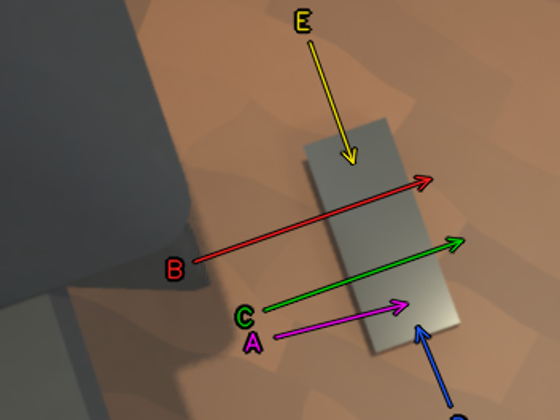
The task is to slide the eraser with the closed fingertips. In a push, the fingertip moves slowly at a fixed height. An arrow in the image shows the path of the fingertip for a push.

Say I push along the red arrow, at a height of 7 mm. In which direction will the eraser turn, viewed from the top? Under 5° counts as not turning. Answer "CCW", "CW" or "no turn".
CW
